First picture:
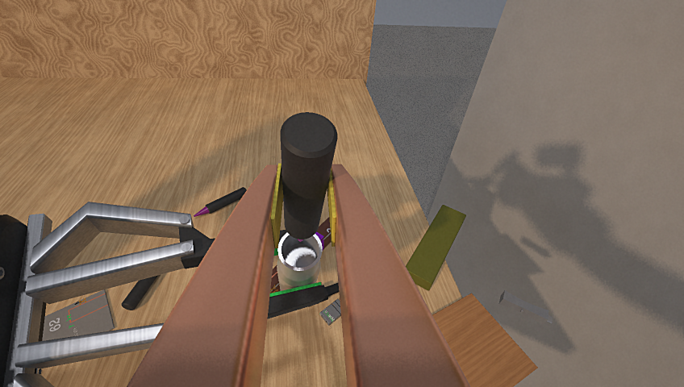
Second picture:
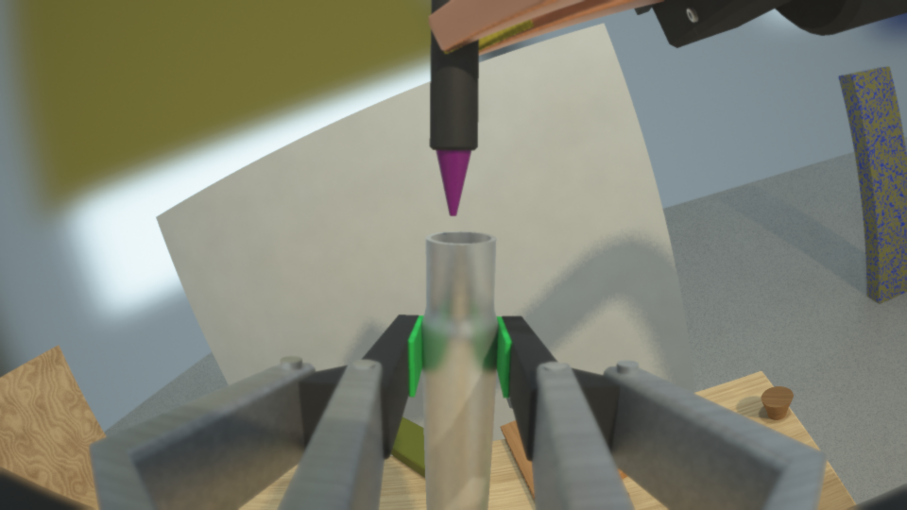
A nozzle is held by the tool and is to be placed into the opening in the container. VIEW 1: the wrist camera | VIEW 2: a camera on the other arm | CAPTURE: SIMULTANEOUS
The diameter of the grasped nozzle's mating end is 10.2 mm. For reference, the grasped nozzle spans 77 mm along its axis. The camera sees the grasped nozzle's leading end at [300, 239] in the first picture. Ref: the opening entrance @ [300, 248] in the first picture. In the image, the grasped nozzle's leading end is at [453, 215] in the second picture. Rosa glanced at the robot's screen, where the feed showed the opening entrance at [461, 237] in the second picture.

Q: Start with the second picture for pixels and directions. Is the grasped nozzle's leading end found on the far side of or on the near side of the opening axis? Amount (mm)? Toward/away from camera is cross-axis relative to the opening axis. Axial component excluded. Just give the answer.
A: Far side, 0.5 mm
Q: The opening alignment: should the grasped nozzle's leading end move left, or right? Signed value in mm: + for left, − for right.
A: -2.3
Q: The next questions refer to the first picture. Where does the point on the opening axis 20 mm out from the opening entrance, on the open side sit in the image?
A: [301, 233]
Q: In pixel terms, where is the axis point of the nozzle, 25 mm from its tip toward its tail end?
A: [302, 217]
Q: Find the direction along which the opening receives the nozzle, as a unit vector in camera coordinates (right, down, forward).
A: [-0.14, 0.47, 0.87]
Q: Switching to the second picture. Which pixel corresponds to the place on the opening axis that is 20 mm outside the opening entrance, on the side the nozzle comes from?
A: [461, 168]
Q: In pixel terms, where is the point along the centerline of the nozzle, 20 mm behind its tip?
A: [453, 145]
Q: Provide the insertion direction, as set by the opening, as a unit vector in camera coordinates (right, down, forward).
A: [-0.01, 0.97, 0.25]
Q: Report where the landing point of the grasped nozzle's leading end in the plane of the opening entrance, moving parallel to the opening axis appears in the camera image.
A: [452, 237]
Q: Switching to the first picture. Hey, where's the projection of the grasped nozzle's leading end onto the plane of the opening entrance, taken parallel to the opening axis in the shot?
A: [300, 244]
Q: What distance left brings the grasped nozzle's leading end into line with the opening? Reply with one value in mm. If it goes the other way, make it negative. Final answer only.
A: -0.3
